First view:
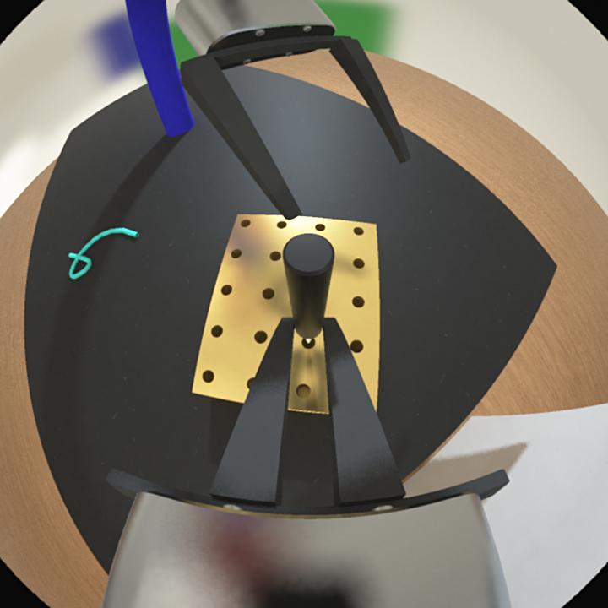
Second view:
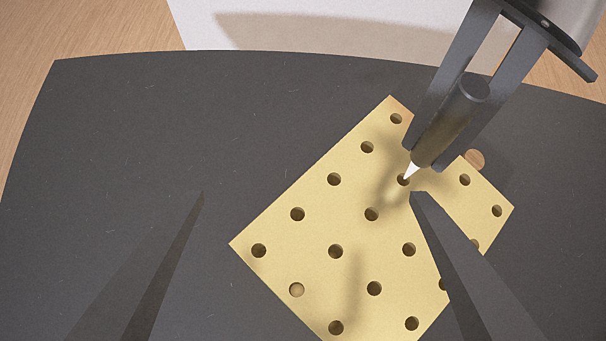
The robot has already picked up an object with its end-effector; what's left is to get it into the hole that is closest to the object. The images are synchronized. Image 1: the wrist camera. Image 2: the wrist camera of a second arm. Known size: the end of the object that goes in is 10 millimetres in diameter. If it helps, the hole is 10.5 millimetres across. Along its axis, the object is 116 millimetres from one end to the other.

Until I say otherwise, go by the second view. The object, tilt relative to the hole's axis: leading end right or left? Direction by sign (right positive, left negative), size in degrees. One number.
0
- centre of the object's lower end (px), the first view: [308, 341]
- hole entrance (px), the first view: [308, 342]
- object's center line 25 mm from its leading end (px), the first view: [308, 332]
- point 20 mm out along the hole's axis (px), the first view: [308, 335]
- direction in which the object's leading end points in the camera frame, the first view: [0.01, 0.39, 0.92]
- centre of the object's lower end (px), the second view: [404, 178]
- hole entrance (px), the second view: [403, 179]
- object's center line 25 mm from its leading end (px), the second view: [415, 165]
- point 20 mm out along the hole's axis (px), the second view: [411, 169]
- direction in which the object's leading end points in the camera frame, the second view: [-0.01, 0.37, 0.93]
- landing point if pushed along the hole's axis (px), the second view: [403, 179]
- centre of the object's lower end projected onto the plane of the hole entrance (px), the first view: [308, 342]
